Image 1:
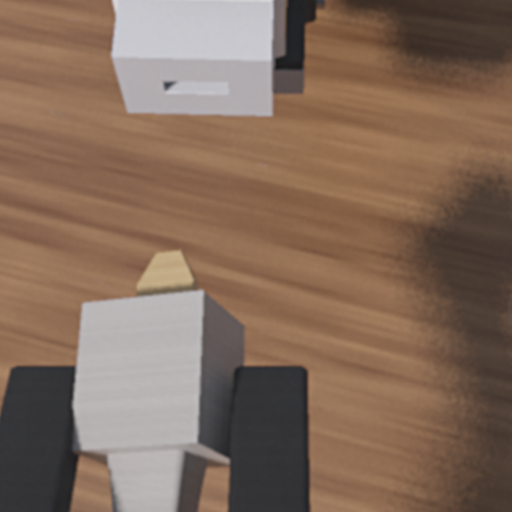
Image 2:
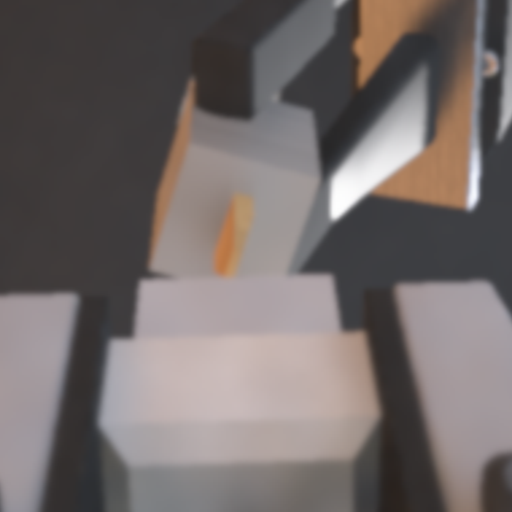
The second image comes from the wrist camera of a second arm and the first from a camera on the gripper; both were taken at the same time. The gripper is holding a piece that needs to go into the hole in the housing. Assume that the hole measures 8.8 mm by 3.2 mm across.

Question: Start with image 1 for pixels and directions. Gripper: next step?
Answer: Turn the piece 18° clockwise, as seen from its rear end. Move the piece 2 mm to the right. Then push it straight in.
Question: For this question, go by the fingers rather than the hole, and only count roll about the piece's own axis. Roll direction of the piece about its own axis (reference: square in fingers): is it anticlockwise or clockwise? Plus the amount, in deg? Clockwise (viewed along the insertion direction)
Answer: anticlockwise, 18°
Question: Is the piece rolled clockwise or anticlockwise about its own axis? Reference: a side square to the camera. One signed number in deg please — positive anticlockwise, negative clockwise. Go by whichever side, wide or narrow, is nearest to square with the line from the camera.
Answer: 25
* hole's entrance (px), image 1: (195, 87)
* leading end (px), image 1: (169, 253)
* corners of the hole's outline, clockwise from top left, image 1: (163, 81), (226, 82), (227, 94), (165, 92)
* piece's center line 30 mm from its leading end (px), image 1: (156, 487)
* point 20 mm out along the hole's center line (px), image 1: (186, 218)
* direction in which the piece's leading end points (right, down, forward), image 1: [0.00, -0.90, 0.43]
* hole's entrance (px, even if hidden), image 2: (239, 387)
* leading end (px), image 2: (233, 264)
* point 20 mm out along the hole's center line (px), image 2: (236, 272)
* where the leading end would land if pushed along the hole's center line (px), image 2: (237, 405)
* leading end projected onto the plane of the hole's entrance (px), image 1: (182, 88)
